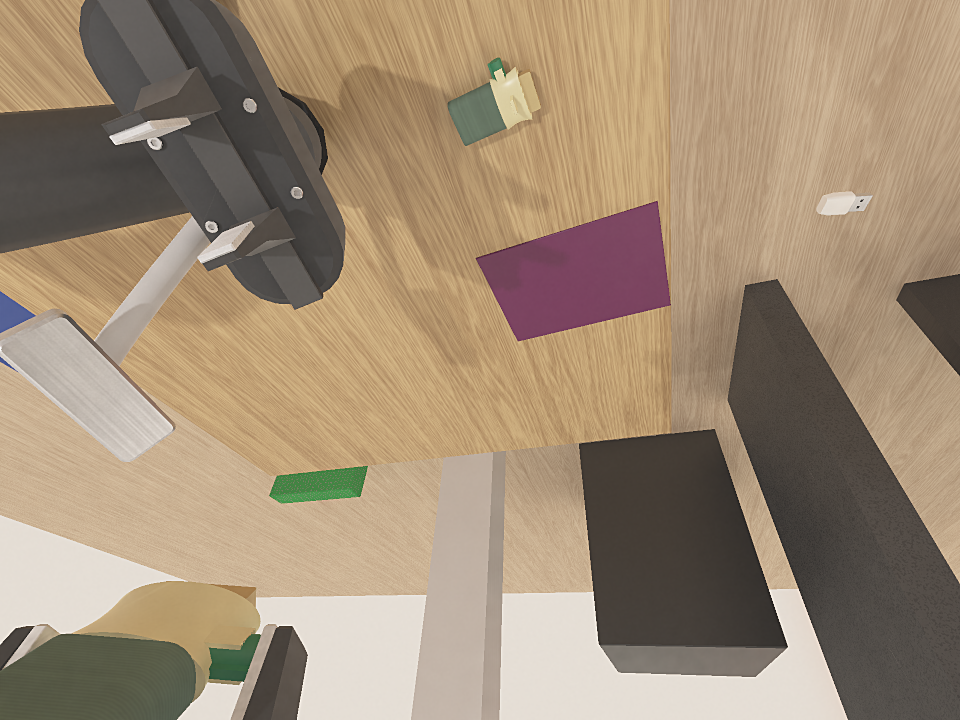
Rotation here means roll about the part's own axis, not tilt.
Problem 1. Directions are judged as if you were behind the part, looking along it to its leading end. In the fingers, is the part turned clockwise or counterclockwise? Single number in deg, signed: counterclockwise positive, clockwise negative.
-2.2

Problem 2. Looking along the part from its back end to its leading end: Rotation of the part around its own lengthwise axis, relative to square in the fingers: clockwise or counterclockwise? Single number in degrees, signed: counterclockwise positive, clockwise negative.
-2.2

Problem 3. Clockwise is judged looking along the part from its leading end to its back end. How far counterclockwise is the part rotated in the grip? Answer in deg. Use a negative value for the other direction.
2.2
